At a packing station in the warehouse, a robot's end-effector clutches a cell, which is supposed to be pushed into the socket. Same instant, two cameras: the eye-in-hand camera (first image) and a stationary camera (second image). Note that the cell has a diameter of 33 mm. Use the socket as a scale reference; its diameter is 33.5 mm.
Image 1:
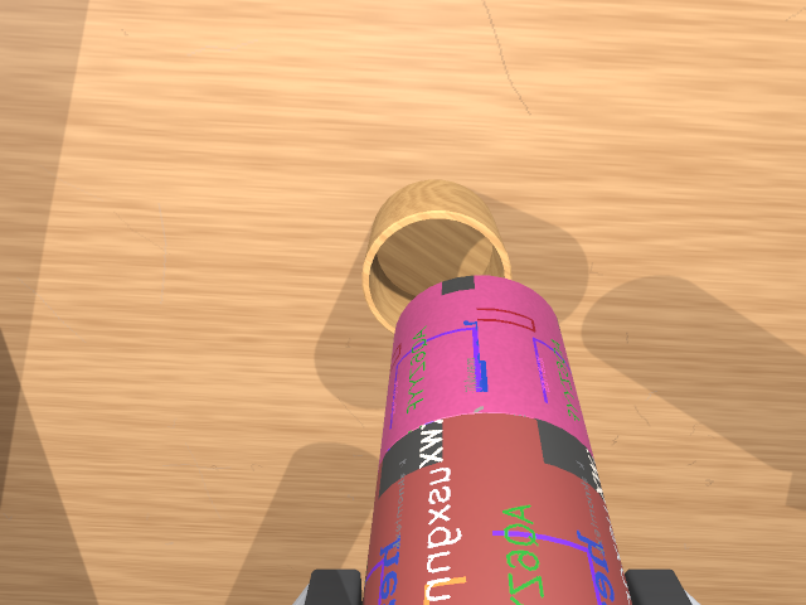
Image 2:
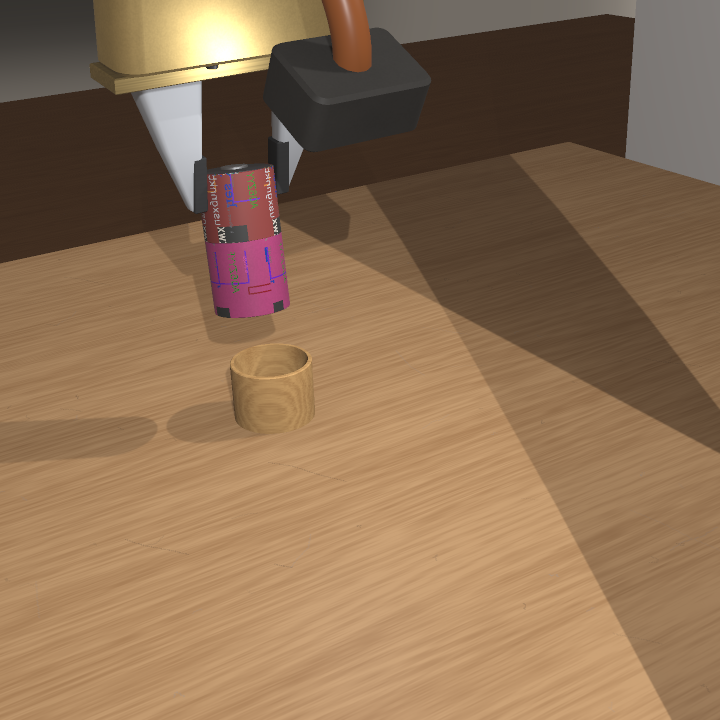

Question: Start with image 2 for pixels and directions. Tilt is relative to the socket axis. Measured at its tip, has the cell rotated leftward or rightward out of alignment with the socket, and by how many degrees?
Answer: Rightward, 3°

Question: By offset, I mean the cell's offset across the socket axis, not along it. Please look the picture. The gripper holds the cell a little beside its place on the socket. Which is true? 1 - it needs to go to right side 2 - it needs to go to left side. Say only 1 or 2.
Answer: 1

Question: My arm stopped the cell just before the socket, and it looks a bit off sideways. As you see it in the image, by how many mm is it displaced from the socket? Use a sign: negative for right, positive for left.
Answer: +6.1 mm

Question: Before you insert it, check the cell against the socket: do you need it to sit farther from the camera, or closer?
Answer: Farther

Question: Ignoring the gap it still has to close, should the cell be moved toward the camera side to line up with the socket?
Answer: No

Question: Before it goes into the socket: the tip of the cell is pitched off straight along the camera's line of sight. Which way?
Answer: Toward the lens
